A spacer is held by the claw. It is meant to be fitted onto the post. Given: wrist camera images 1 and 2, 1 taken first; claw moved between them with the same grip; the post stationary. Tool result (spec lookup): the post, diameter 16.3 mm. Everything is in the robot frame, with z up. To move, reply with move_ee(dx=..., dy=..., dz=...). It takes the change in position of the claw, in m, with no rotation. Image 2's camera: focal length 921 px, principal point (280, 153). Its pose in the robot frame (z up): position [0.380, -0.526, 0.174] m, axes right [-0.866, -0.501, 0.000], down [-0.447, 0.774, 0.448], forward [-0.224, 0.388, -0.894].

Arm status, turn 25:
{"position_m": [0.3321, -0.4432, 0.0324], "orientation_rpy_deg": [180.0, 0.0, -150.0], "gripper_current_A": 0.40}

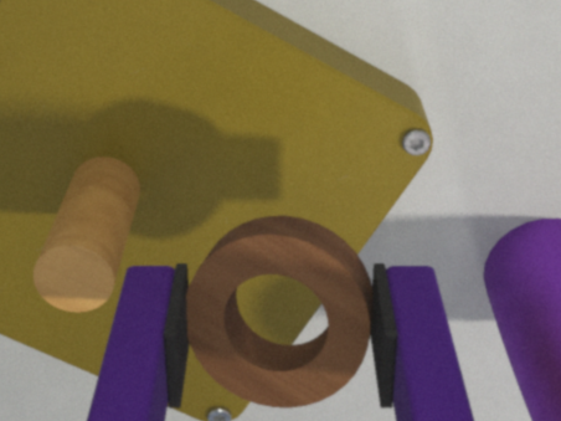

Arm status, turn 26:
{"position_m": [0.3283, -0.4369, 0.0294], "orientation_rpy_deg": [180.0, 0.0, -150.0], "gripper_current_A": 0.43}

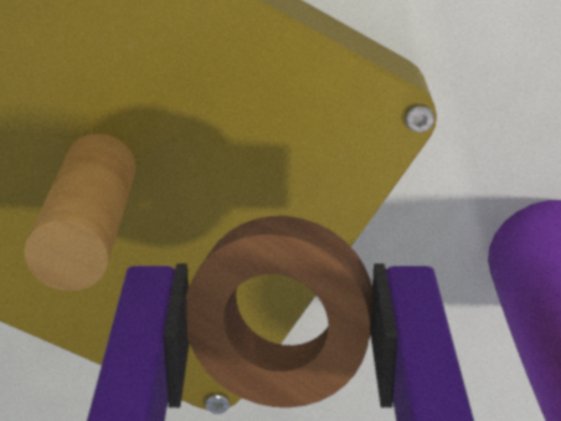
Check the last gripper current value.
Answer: 0.43 A
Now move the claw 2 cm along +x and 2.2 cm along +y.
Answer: move_ee(dx=0.0200, dy=0.0220, dz=0.0000)
